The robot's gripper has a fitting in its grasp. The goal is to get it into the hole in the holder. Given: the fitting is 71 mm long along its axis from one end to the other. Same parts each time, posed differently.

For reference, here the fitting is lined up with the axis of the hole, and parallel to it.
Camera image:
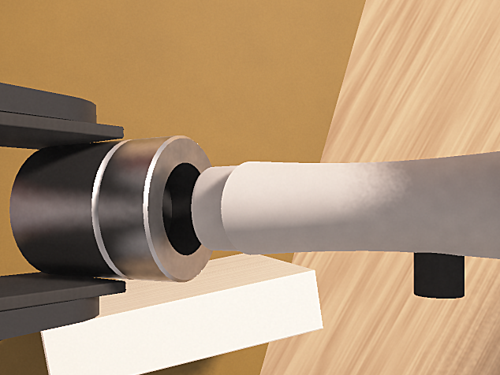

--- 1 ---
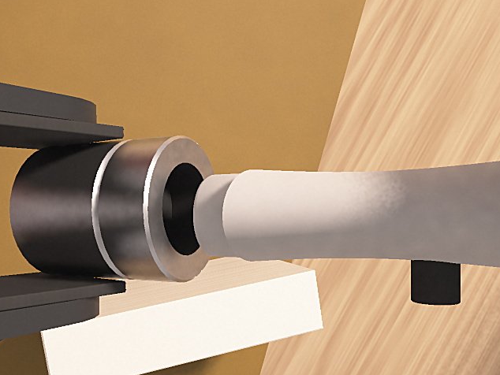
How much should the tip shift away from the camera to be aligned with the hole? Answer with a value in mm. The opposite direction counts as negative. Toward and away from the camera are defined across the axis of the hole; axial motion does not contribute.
-1.4

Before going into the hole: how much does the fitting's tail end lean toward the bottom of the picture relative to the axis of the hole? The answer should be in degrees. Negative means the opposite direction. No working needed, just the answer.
0

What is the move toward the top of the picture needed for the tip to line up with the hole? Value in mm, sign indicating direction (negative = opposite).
1.0

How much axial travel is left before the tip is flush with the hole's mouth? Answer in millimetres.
3.2 mm

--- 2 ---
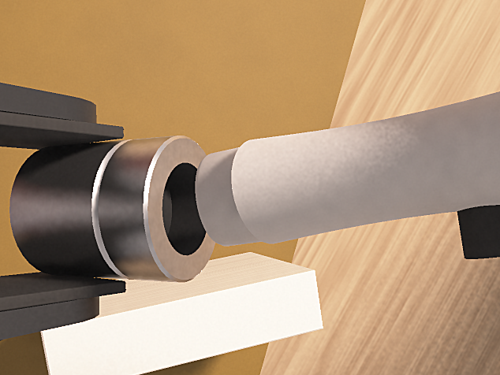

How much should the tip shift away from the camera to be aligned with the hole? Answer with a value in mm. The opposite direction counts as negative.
7.4

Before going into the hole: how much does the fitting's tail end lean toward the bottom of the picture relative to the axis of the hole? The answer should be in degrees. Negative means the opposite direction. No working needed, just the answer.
-8

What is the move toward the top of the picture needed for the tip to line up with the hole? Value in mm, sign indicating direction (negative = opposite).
-1.1

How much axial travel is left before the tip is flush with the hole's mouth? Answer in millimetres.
8.5 mm

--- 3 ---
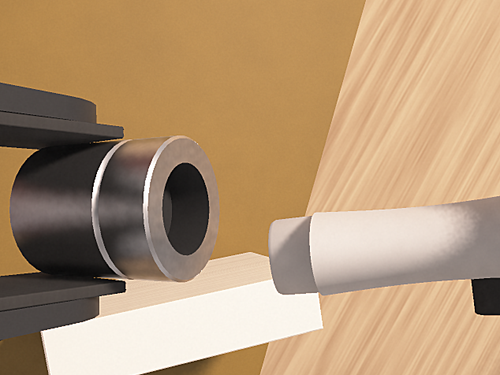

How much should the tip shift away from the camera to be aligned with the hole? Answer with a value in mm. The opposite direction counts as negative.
-12.8

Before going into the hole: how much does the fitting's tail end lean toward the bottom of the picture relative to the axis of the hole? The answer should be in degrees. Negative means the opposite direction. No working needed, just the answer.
-7

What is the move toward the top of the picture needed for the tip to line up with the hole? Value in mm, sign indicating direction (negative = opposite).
7.0

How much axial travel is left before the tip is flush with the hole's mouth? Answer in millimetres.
8.4 mm

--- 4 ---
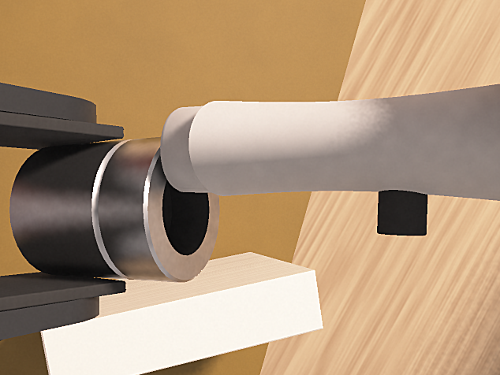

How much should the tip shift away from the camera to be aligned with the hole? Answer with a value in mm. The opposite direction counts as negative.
1.8

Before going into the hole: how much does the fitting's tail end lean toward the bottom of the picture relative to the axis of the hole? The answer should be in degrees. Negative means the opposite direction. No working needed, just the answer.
2

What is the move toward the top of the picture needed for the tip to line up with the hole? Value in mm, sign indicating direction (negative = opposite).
-8.2

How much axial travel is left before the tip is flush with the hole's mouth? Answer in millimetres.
0.4 mm

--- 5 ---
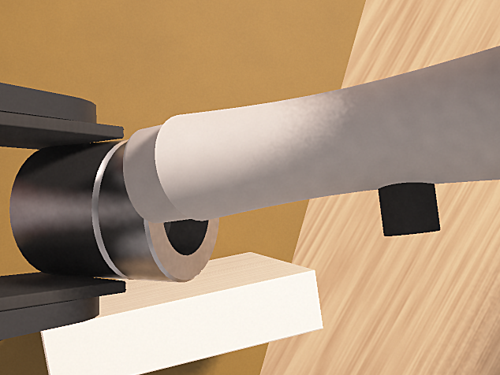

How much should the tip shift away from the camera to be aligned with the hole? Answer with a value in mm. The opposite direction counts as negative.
12.1

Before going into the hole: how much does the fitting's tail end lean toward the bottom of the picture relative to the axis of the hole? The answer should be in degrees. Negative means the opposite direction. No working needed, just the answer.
-7

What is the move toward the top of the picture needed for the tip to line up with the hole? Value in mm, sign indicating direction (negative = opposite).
-4.3

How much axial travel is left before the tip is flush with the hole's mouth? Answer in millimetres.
1.6 mm

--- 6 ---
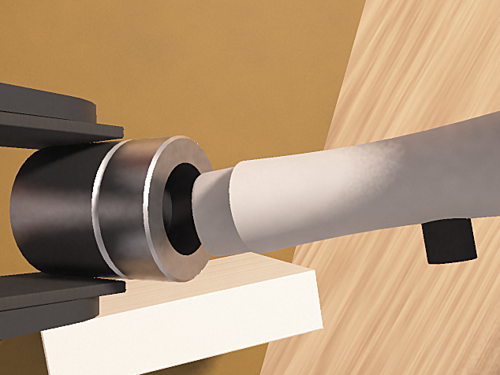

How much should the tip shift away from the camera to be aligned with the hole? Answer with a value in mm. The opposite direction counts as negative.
1.2

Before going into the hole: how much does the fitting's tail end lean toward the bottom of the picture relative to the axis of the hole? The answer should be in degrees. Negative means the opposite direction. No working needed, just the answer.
-9

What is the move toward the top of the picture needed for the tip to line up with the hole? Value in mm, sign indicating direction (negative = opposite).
0.9

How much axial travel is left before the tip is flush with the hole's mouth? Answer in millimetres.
4.0 mm

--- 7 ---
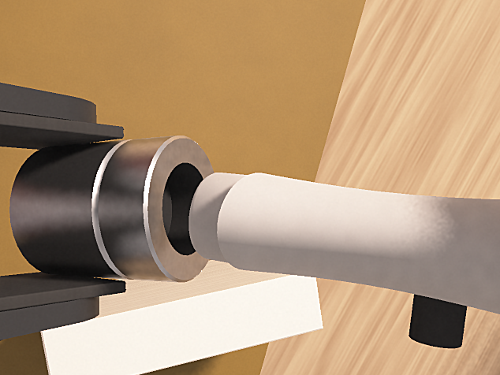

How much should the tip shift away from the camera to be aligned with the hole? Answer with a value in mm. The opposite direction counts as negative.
2.9

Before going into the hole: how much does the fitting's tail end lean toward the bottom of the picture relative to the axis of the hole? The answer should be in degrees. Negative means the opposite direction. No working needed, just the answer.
7

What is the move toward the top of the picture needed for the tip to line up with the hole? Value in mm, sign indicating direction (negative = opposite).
0.9

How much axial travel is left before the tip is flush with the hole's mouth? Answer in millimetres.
5.3 mm
